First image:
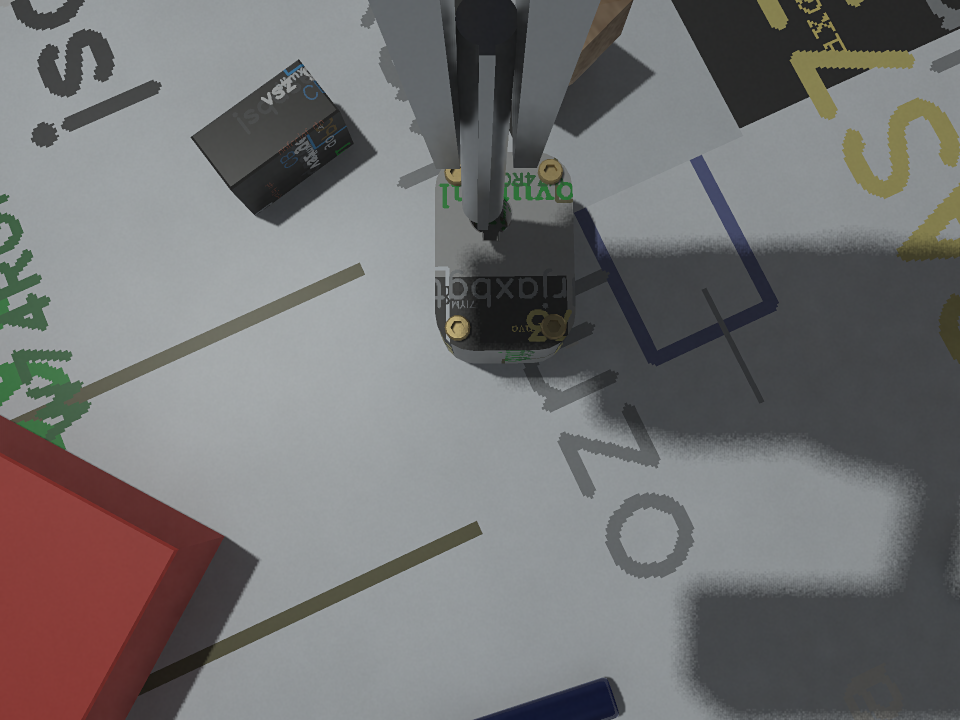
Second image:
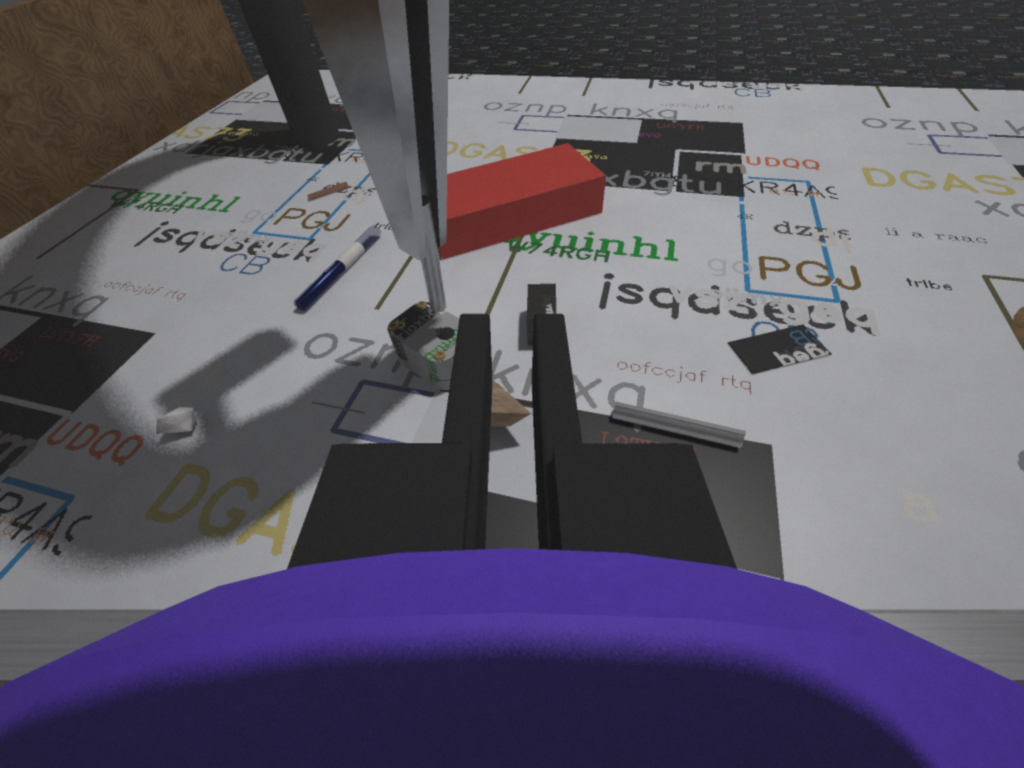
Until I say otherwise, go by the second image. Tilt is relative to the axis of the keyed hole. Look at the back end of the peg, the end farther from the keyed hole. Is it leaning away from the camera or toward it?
Toward it
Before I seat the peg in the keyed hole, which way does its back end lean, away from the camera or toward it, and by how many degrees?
Toward the camera, by 5 degrees.
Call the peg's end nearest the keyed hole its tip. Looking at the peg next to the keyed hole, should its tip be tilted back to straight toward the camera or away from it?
Its tip should be tilted back toward the camera.
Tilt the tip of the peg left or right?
Right
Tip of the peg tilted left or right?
Left
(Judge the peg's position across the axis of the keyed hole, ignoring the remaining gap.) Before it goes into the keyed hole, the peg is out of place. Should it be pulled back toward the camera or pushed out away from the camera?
Pulled back
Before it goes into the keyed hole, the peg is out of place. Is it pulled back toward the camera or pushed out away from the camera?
Pushed out
